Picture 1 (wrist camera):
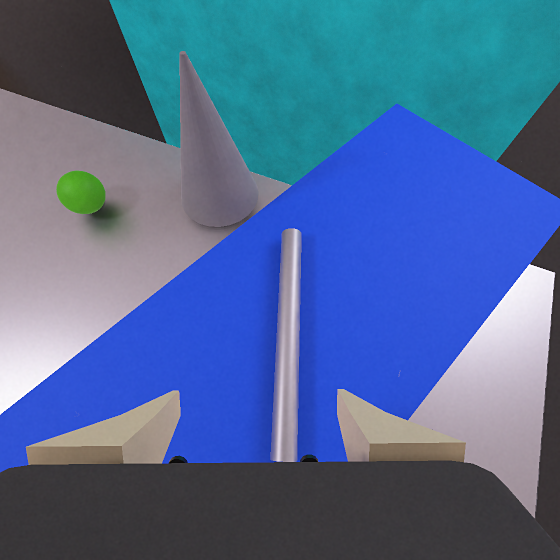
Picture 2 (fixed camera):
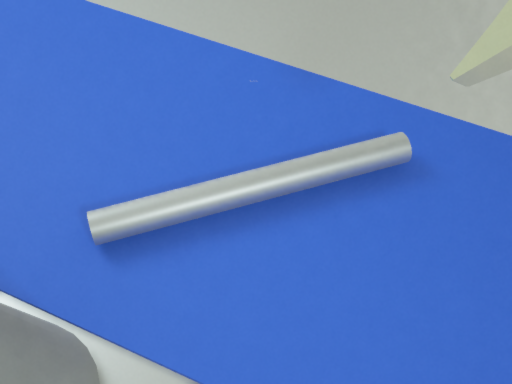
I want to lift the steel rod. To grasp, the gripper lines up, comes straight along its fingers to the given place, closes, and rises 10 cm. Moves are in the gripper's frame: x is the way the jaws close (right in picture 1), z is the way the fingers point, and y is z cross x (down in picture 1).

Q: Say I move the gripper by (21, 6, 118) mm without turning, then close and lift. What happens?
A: It's held firmly, and lifts cleanly.

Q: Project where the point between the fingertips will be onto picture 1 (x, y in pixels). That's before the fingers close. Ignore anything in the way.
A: (294, 327)

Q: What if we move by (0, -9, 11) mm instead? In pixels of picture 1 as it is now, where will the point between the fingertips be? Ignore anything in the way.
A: (259, 370)

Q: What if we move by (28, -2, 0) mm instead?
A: (324, 396)
